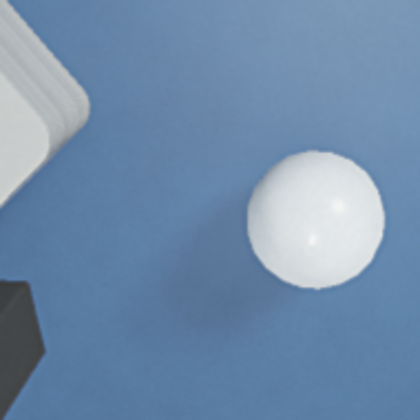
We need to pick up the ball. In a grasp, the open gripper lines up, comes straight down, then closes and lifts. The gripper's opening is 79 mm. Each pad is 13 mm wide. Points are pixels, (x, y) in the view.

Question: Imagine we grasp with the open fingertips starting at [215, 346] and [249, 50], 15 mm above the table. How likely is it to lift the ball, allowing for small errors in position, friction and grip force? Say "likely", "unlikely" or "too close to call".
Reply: unlikely
